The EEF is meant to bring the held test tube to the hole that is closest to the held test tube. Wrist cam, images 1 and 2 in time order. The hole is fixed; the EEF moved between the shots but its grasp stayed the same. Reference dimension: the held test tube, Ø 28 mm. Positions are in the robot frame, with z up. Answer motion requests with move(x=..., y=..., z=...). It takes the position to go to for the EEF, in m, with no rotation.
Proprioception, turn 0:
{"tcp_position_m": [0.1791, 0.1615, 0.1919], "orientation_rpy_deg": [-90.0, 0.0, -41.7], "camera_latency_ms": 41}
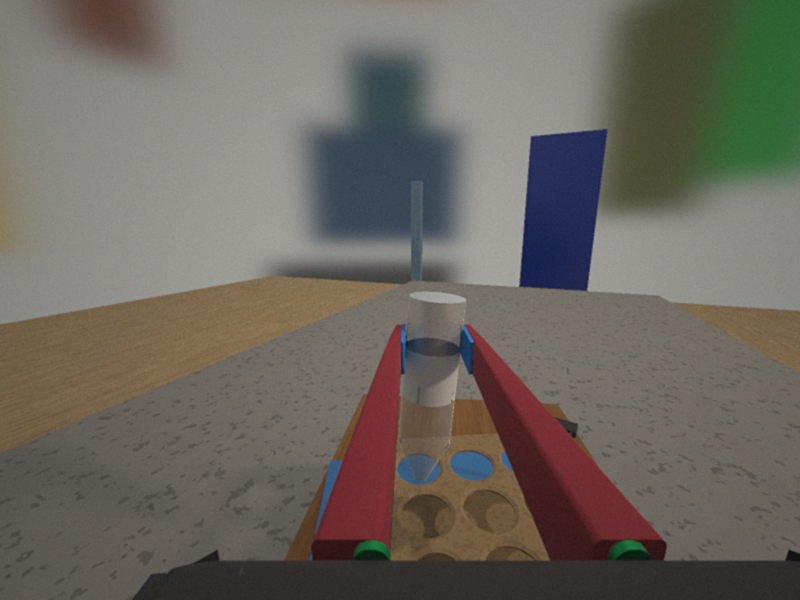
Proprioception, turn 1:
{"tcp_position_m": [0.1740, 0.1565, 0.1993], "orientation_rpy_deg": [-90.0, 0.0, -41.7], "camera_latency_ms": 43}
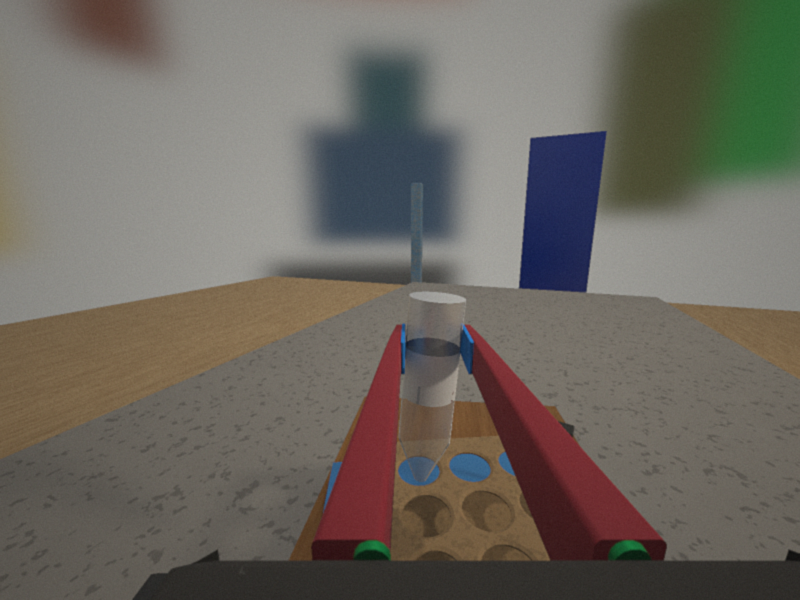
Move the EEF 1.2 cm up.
move(x=0.1740, y=0.1565, z=0.2113)

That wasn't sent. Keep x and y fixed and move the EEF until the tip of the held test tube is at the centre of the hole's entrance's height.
move(x=0.1740, y=0.1565, z=0.1706)

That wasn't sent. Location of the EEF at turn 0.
[0.1791, 0.1615, 0.1919]
